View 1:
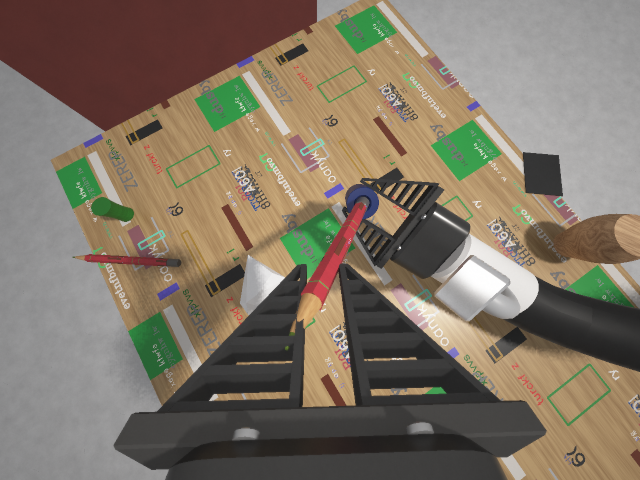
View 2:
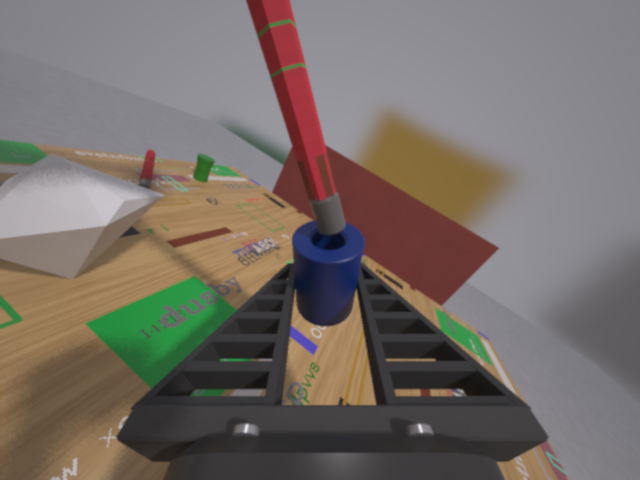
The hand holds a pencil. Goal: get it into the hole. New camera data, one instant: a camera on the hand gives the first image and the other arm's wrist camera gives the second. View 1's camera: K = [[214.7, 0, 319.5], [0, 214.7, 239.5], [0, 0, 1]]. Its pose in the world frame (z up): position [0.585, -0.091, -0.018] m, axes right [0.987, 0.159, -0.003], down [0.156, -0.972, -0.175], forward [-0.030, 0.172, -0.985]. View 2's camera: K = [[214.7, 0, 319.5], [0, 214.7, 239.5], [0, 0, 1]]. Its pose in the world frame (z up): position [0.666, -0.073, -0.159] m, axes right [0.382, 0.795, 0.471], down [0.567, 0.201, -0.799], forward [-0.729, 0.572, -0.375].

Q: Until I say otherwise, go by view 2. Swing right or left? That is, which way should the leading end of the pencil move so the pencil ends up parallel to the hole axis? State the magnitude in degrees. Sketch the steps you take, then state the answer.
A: Leading end at (332, 229)
50 mm back along its center line: (283, 56)
If it were straight, that would be at (346, 39)
The difference has a component of 64.6 px left
At about 4.29 px/mm, that's 64.6 / 4.29 = 15.1 mm
Its back end leans asin(15.1 / 50) = 18° that way, so its leading end points right
Answer: 18° left

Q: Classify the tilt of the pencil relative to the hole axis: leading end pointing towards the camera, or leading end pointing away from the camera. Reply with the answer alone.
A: Towards

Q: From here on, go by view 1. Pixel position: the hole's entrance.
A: (362, 203)

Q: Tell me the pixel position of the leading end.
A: (363, 202)

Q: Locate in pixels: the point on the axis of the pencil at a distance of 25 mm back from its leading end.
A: (357, 213)

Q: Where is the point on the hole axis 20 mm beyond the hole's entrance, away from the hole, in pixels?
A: (365, 208)

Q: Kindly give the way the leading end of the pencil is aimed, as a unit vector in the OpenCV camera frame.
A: [0.34, -0.47, 0.81]

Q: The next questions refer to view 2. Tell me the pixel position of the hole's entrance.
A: (328, 237)

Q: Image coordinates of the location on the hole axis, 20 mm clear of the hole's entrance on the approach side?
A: (331, 185)

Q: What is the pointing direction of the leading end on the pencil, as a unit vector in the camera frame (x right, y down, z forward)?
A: [0.27, 0.84, 0.47]

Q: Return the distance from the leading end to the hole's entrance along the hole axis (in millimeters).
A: 2.9

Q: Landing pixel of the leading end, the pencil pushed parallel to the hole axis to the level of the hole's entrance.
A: (332, 236)

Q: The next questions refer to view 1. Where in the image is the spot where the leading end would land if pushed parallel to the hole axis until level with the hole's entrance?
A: (362, 201)

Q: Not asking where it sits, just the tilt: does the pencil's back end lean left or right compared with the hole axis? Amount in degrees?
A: 15° left

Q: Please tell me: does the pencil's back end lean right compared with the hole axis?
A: No
